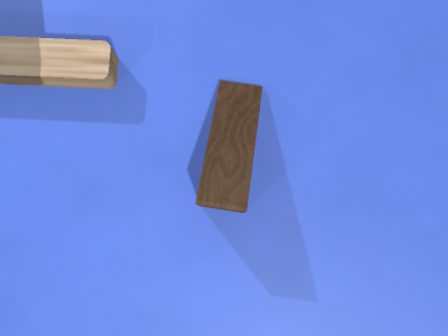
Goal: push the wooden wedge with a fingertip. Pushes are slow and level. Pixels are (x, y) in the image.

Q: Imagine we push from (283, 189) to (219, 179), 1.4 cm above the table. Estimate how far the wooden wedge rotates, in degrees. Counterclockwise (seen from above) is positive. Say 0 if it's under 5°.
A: -33

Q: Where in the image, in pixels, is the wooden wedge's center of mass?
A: (228, 161)

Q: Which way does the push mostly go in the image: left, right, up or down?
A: left
